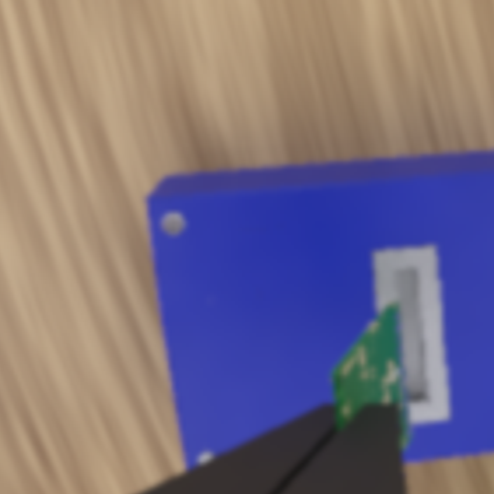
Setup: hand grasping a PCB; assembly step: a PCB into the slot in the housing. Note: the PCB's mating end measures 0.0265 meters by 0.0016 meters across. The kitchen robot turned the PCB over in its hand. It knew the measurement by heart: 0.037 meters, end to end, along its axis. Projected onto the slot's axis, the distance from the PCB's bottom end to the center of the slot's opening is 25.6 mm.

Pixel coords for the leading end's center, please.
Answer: [401, 369]
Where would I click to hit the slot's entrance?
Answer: [412, 339]
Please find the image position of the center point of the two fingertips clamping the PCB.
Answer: [367, 429]
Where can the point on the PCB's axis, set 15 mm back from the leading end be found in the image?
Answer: [381, 400]
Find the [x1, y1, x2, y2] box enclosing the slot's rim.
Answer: [397, 271, 427, 404]
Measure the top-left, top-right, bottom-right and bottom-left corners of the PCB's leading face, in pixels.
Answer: [390, 300], [399, 300], [412, 436], [404, 435]
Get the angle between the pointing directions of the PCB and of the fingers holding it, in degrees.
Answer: 5°
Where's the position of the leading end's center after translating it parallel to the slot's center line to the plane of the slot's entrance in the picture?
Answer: [391, 327]
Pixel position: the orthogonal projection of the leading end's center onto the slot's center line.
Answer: [424, 382]
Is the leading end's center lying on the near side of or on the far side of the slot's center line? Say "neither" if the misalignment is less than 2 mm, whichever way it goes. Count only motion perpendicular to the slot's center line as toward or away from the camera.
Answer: near side
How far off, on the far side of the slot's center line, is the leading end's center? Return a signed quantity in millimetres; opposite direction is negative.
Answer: -3.5
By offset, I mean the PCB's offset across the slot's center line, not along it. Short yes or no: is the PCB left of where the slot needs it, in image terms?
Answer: Yes
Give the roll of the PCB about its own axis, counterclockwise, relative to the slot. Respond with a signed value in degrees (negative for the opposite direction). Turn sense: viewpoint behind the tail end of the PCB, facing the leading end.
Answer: 0
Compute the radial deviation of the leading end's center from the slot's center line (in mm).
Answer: 4.9 mm
